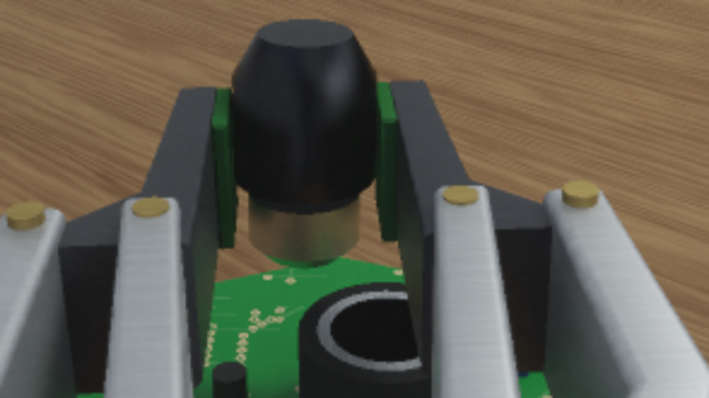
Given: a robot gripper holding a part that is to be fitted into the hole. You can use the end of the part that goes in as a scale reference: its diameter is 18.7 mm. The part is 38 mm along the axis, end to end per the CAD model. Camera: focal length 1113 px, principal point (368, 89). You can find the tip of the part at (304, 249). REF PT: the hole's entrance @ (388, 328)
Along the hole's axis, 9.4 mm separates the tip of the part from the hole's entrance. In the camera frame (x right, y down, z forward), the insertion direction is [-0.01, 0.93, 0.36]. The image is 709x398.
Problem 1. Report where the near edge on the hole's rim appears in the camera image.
(390, 362)
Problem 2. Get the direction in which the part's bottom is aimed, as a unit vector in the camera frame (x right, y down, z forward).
[-0.02, 0.94, 0.34]
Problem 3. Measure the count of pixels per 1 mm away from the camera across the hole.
3.4
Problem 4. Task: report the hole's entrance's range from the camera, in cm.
18.7 cm
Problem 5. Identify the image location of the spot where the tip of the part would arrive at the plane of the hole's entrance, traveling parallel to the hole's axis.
(304, 297)
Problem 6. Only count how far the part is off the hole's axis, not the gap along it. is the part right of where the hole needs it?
no
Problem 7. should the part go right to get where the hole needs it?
yes
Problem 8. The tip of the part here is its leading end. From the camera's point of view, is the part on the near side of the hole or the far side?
The far side.
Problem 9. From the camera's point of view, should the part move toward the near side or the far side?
Toward the near side.
